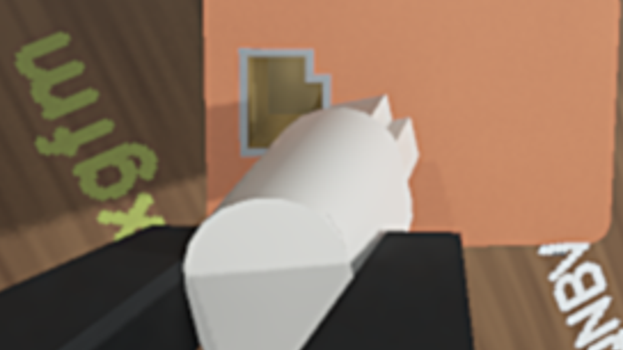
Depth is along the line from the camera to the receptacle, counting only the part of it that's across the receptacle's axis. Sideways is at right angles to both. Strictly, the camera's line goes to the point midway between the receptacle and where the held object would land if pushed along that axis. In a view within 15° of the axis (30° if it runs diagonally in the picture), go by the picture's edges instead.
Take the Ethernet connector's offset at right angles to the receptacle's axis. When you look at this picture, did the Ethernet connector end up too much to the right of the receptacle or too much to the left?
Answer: right
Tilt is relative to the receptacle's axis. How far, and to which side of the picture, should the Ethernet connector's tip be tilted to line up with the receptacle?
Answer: 5.6° to the left
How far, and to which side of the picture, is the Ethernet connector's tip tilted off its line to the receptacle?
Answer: 5.6° to the right
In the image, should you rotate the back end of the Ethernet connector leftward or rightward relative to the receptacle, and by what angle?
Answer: Rightward, 5.6°
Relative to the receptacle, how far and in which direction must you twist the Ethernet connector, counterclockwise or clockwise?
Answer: Twist it 12.8° clockwise.
